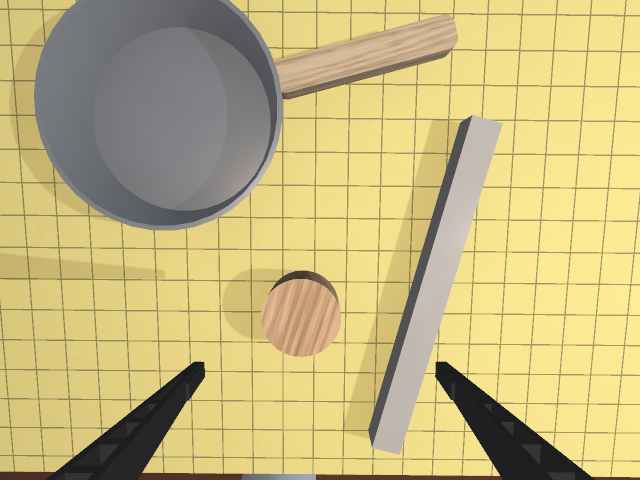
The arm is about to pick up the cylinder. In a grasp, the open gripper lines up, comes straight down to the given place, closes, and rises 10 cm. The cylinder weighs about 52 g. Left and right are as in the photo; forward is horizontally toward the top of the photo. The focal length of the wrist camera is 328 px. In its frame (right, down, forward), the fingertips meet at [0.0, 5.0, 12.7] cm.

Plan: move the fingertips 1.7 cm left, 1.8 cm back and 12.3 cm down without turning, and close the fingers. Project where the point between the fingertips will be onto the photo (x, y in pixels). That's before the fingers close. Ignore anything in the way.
[297, 312]

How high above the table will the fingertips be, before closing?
2.1 cm

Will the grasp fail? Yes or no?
No
